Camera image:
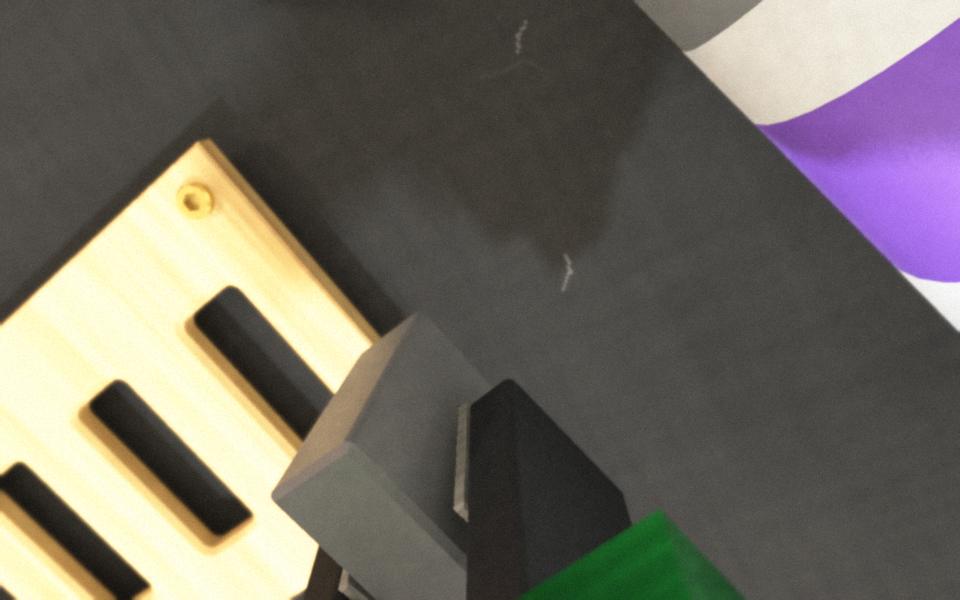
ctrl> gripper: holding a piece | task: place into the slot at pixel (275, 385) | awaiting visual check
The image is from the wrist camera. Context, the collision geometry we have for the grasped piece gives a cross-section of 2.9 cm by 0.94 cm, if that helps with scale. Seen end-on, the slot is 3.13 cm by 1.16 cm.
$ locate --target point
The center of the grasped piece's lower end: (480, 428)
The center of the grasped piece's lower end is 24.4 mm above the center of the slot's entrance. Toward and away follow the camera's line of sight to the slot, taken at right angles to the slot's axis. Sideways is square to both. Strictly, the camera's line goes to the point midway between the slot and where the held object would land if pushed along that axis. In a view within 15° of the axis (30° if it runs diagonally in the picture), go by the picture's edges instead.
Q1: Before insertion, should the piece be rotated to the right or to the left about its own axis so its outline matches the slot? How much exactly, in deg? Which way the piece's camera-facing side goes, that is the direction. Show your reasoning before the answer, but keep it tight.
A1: Across its leading end, its midline runs from (393, 335) to (560, 515)
Matched to the slot, that would run from (395, 333) to (557, 516)
So it's rolled about 1° to the left
Final answer: 1° right
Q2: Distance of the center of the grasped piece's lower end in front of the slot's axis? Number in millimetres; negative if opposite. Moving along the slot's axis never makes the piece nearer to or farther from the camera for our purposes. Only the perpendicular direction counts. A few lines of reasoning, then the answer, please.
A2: Leading end at (480, 428), slot at (275, 385)
Gap along the axis ≈ 24.4 mm
Pushed straight in, it lands at (498, 341)
Its miss has a component of 145.9 px toward the viewer
Scale that way ≈ 6.23 px/mm
Offset = 145.9 / 6.23 = 23.4 mm
Final answer: 23.4
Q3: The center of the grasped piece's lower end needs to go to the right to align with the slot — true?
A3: no
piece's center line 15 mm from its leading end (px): (453, 526)
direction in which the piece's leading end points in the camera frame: [0.16, -0.41, 0.90]
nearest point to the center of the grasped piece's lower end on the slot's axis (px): (195, 478)
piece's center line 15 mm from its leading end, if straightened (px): (462, 514)
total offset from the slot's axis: 34.0 mm
